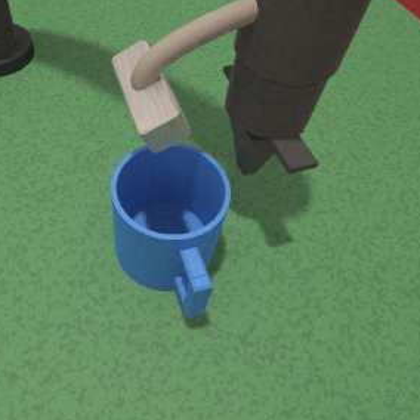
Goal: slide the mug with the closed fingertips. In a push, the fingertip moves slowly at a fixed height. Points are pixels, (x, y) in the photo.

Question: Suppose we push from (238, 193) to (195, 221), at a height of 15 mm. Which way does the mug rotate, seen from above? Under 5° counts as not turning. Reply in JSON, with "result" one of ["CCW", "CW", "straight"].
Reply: {"result": "straight"}
